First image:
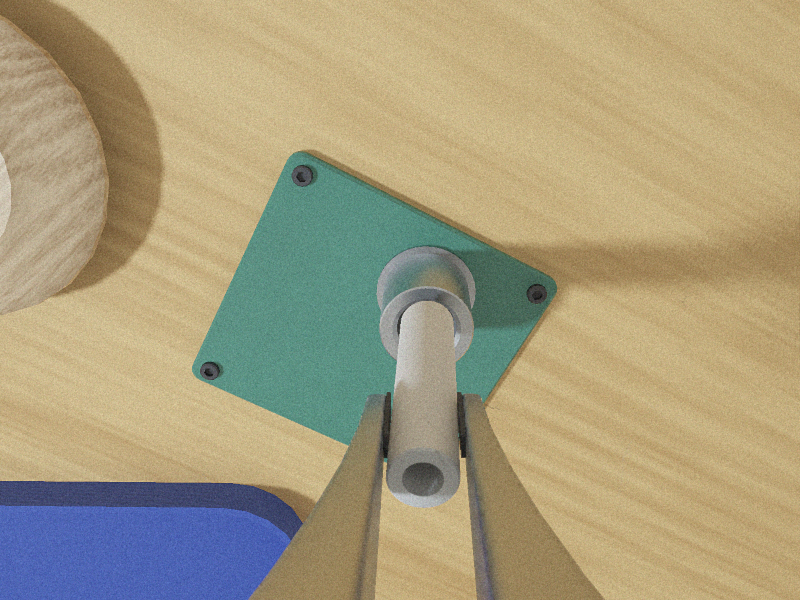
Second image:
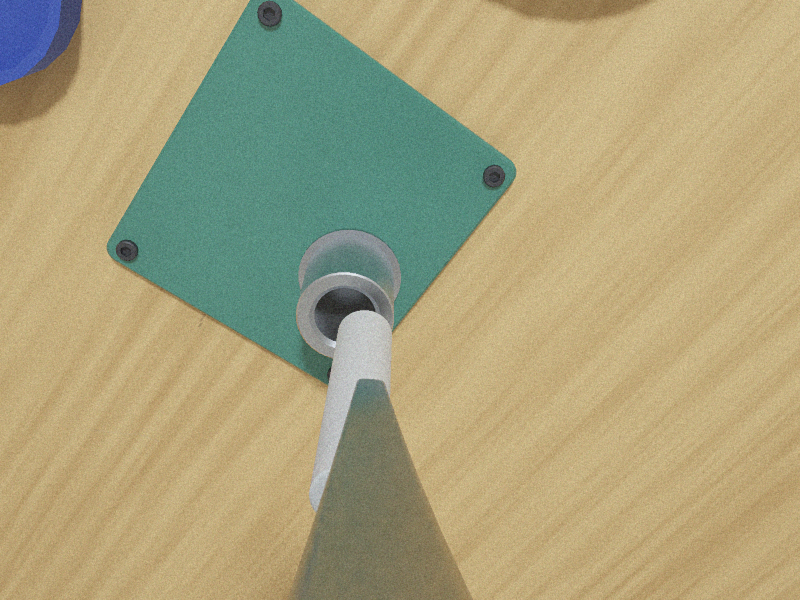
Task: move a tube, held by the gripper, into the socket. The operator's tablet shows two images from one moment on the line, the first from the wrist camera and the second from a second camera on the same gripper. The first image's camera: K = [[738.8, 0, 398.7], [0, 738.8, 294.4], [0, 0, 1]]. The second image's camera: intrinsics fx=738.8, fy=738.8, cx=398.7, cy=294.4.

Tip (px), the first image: (427, 324)
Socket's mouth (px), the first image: (426, 330)
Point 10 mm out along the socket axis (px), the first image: (426, 348)
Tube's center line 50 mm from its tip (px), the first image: (423, 448)
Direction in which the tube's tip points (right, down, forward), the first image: [0.05, -0.41, 0.91]
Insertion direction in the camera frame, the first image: [0.03, -0.40, 0.92]
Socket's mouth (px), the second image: (345, 318)
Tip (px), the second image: (364, 334)
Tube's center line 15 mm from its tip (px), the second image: (361, 366)
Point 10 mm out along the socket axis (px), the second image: (342, 337)
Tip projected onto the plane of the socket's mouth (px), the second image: (365, 320)
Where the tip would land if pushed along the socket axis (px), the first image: (426, 312)
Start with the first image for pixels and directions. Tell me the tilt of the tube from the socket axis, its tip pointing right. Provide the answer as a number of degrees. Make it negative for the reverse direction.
+1
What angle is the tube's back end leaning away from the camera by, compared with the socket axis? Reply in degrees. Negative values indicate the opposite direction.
+1
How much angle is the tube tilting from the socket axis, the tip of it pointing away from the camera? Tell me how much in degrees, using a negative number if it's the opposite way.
-1
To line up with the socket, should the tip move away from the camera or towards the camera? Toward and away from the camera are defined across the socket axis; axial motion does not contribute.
Away
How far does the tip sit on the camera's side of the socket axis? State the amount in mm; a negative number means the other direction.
+5.1
